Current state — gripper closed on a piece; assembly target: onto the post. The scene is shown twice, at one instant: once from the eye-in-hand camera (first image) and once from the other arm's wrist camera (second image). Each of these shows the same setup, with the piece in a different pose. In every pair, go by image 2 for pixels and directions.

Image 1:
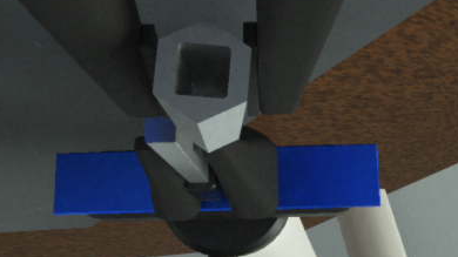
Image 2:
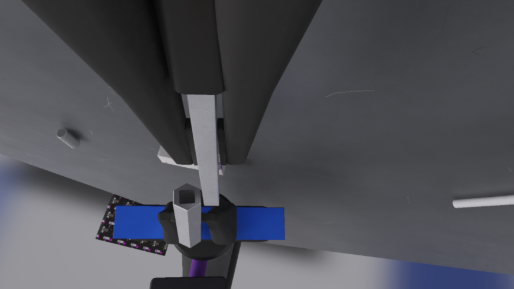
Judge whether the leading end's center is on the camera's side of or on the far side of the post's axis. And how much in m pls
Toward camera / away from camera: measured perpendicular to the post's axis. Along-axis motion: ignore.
Far side, 0.003 m
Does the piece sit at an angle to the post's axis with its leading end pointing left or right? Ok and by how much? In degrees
Right, 5°
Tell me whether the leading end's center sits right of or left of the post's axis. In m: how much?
Left, 0.010 m
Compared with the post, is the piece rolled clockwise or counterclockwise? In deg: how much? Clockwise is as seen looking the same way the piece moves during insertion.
Clockwise, 6°

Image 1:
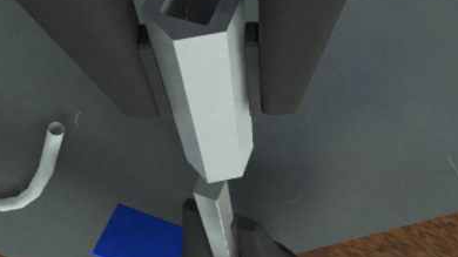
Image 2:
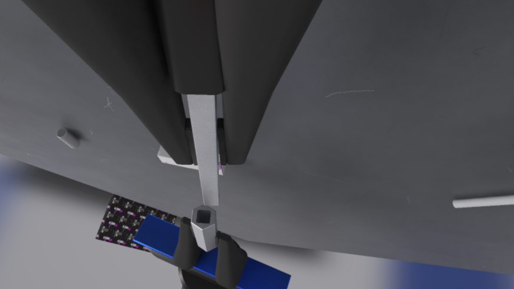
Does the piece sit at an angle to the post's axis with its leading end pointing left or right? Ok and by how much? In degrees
0°
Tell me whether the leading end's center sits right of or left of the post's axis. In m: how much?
Left, 0.005 m
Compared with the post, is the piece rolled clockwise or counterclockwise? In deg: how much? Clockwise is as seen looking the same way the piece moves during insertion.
Counterclockwise, 3°

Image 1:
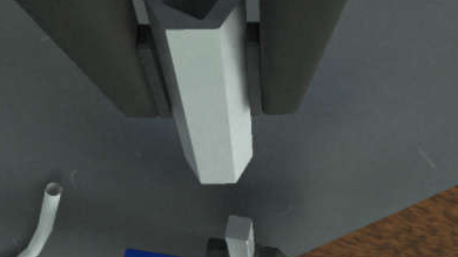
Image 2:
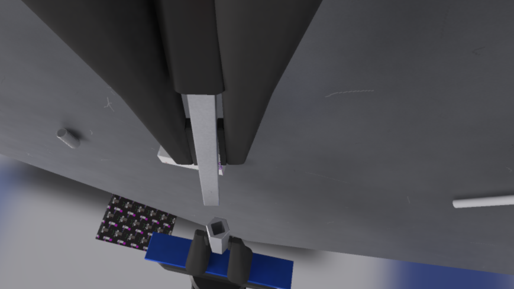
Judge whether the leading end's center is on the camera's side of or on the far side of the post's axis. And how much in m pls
0.000 m
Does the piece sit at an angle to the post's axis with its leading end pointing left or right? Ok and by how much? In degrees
0°
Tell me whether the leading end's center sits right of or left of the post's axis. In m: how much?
Right, 0.002 m
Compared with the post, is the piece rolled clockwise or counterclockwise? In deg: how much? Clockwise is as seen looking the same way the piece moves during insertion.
Clockwise, 19°

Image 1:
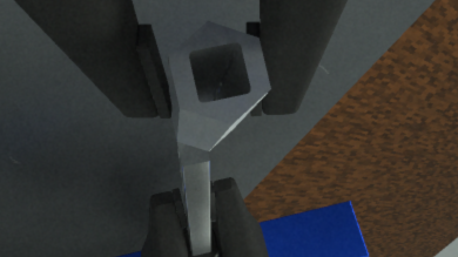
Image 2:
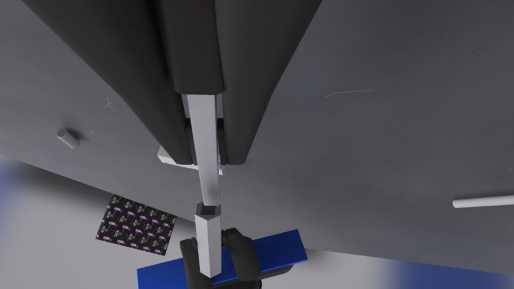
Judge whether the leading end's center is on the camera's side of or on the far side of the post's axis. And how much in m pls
0.000 m
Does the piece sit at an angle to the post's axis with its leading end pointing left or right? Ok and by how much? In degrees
Right, 2°
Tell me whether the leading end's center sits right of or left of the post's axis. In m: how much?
Left, 0.002 m
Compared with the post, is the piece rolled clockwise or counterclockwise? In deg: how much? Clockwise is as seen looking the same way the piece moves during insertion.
Counterclockwise, 1°

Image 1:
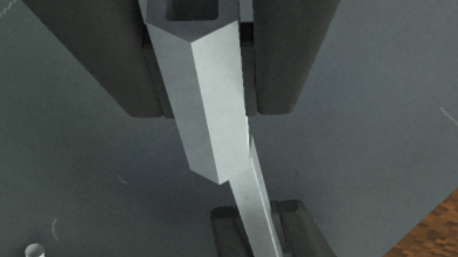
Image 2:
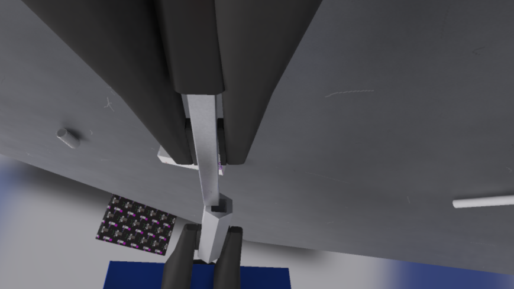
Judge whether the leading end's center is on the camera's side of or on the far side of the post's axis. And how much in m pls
Camera's side, 0.003 m
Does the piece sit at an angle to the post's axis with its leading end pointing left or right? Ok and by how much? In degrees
Right, 8°
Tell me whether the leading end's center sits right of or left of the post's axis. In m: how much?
Right, 0.003 m
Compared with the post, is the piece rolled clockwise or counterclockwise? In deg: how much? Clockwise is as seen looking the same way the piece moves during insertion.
0°

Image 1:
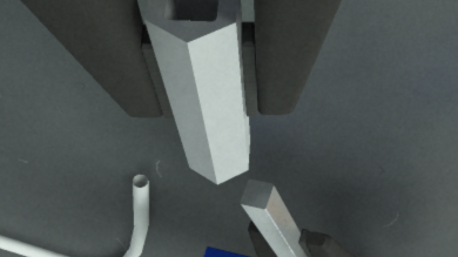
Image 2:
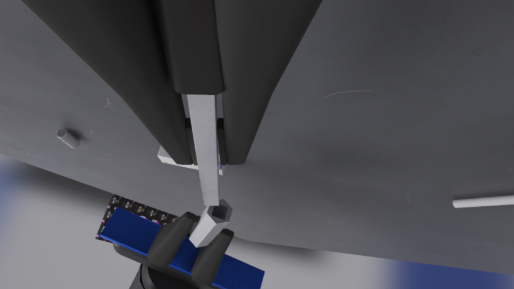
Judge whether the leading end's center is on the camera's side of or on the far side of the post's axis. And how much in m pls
0.000 m
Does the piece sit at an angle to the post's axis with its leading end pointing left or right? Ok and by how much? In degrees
Right, 15°
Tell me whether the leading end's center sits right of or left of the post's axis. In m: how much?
Right, 0.003 m
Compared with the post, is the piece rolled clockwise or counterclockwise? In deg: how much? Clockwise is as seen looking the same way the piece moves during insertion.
Counterclockwise, 15°
